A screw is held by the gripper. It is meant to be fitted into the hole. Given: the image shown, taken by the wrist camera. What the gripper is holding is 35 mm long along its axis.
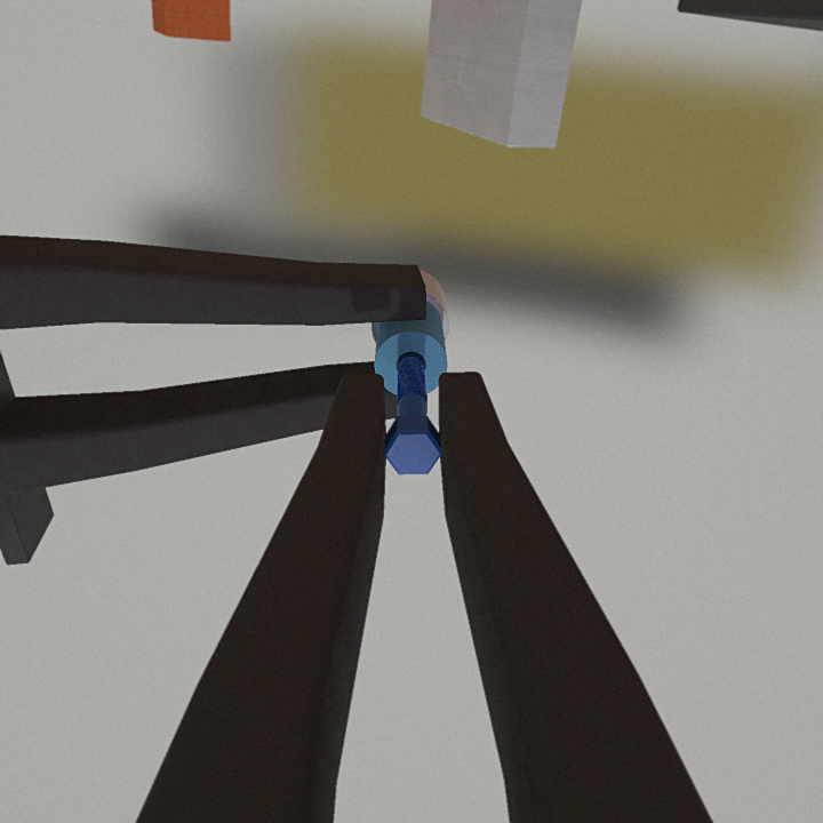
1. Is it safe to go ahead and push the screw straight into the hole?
Yes. It's lined up and straight, so slide it straight in.
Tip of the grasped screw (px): (411, 368)
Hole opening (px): (411, 365)
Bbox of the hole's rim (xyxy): [395, 351, 426, 378]
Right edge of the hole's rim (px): (426, 365)
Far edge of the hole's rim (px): (411, 378)
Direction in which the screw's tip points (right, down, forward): [-0.01, -0.49, 0.87]
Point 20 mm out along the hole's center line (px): (412, 409)
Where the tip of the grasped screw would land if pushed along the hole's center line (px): (411, 365)
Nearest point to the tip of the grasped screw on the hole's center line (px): (411, 368)
